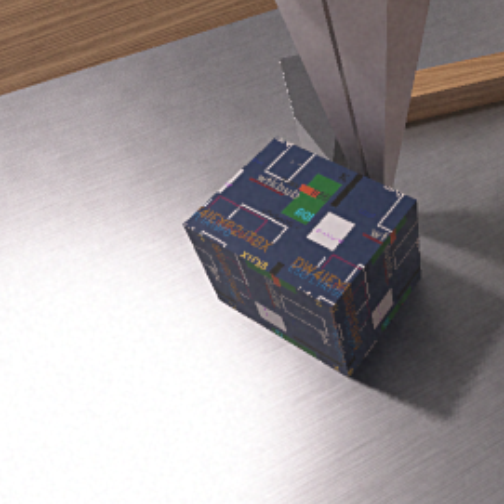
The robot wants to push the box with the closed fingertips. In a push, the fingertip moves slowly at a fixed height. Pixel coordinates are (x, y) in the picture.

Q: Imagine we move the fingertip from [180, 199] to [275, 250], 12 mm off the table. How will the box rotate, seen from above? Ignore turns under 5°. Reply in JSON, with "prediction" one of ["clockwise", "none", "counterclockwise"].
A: {"prediction": "none"}

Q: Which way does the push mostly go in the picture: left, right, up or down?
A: right
